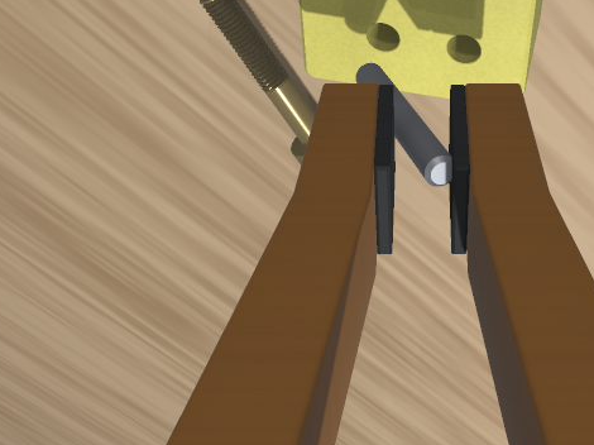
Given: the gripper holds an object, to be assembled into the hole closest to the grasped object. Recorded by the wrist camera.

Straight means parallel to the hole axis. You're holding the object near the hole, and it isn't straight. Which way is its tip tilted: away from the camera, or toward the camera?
away
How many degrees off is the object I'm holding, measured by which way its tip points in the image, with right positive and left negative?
-24°
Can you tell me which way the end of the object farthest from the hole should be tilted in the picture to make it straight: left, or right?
Left
